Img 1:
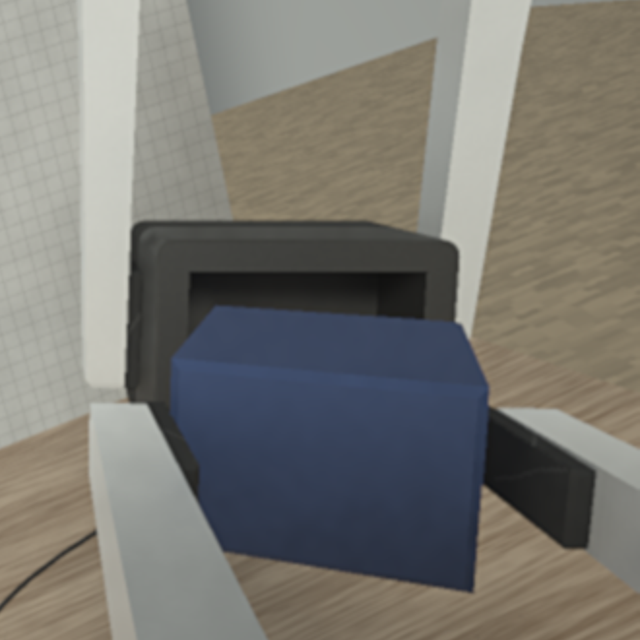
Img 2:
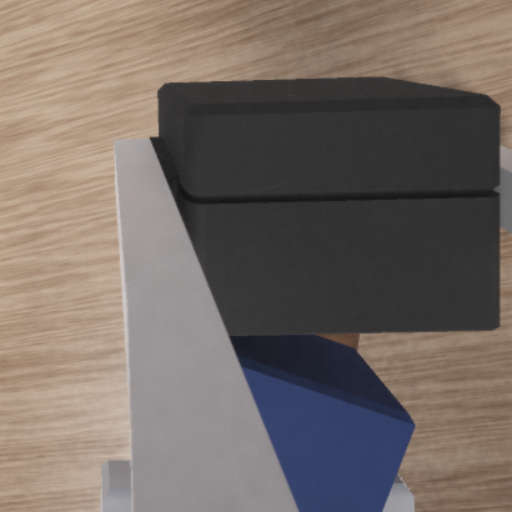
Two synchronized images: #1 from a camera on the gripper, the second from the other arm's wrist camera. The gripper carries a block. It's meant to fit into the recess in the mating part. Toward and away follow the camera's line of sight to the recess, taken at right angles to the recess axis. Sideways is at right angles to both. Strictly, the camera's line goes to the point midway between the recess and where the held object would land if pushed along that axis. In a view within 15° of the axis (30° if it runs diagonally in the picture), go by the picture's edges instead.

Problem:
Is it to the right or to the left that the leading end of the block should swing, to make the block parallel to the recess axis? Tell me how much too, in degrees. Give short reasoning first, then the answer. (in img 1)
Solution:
Leading end at [329, 389]
30 mm back along its center line: [317, 463]
If it were straight, that would be at [430, 468]
The difference has a component of 105.8 px to the left
At about 10.11 px/mm, that's 105.8 / 10.11 = 10.5 mm
Its back end leans asin(10.5 / 30) = 20° that way, so its leading end points to the right
=> left, 20°
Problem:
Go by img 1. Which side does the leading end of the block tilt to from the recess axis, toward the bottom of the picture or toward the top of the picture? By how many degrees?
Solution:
up, 1°
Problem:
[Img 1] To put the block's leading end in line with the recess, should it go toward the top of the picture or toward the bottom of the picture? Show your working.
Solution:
Leading end at [329, 389], recess at [303, 355]
Gap along the axis ≈ 12.0 mm
Pushed straight in, it lands at [301, 366]
Its miss has a component of 11.5 px toward the bottom of the picture
Scale that way ≈ 6.85 px/mm
Offset = 11.5 / 6.85 = 1.7 mm
=> up
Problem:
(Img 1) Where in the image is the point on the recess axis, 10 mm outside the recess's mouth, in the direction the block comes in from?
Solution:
[327, 372]
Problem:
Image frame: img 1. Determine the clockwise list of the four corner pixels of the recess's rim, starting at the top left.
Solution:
[189, 271], [427, 271], [417, 438], [184, 435]
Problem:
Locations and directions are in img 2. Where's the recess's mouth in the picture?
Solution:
[304, 283]
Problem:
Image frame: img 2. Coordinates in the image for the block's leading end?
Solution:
[299, 350]
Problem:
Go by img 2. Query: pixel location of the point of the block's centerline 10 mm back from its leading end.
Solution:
[279, 406]
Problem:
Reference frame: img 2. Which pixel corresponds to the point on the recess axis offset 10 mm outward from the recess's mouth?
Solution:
[305, 344]
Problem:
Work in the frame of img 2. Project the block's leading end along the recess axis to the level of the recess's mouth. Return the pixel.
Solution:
[298, 279]
